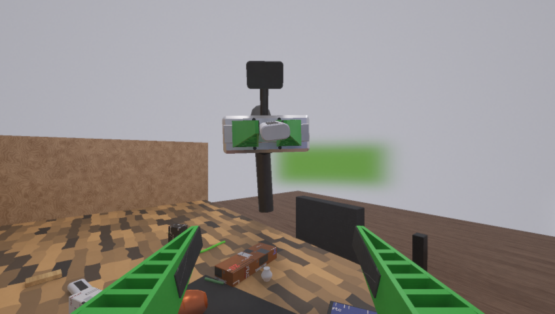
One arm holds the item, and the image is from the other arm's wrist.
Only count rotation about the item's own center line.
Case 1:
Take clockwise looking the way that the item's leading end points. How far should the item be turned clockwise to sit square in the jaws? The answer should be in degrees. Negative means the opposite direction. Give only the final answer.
-7

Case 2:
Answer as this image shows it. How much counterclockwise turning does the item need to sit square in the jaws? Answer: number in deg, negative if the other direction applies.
-7

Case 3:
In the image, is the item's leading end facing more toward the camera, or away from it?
Toward
